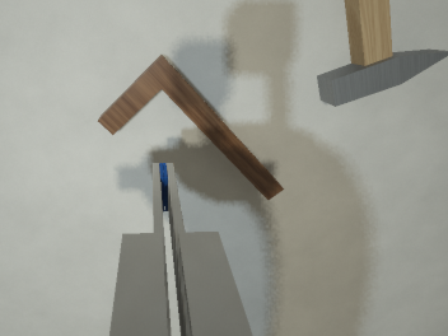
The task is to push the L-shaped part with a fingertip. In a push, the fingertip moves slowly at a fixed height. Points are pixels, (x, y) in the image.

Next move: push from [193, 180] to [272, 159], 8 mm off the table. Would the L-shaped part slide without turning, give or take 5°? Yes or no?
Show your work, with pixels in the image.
In the image, it goes mostly right.
The center of mass is at [196, 124].
The push's line passes below the center of mass.
Pushing right, below the center of mass, turns it counterclockwise.
Answer: No
